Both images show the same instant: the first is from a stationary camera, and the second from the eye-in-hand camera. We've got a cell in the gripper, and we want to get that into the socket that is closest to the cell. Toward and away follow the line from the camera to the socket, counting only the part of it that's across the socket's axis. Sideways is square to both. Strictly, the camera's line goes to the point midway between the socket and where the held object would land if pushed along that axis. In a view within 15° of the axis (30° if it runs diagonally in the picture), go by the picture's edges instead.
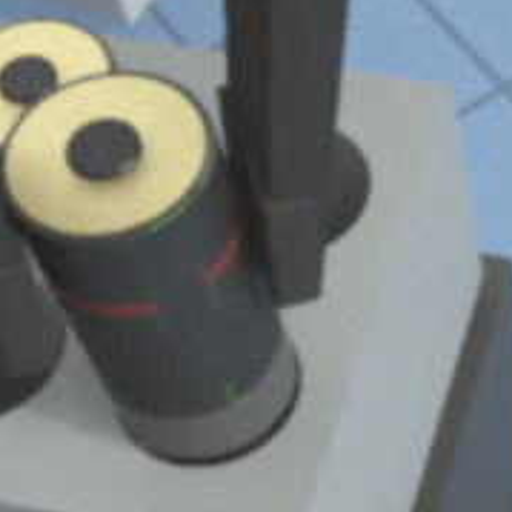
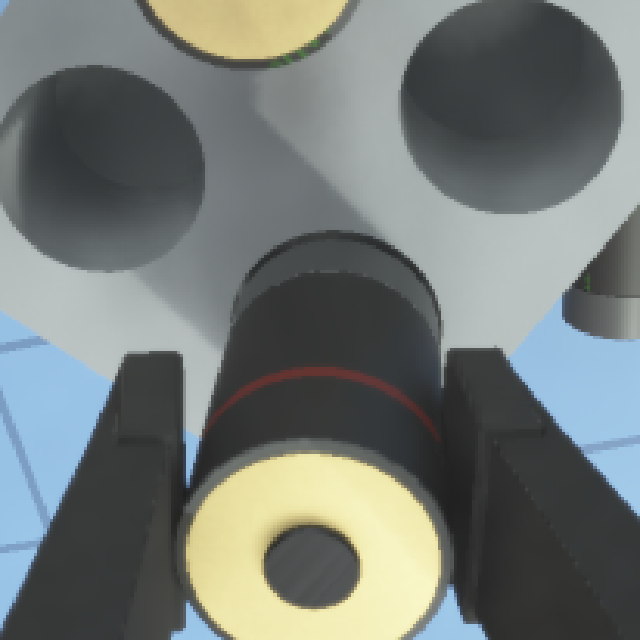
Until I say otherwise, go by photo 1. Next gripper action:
It's lined up and straight, so push it straight in.
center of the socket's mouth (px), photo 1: (208, 386)
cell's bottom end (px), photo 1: (205, 379)
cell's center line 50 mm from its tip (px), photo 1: (105, 152)
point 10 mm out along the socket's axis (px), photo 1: (191, 347)
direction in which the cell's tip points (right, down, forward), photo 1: [0.04, 0.48, 0.88]
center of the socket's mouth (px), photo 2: (336, 330)
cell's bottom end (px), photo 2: (335, 335)
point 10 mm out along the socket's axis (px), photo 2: (332, 364)
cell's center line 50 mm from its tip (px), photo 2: (312, 563)
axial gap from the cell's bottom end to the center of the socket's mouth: 1.7 mm
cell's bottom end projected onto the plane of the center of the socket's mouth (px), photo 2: (336, 330)
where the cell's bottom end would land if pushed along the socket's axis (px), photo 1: (208, 385)
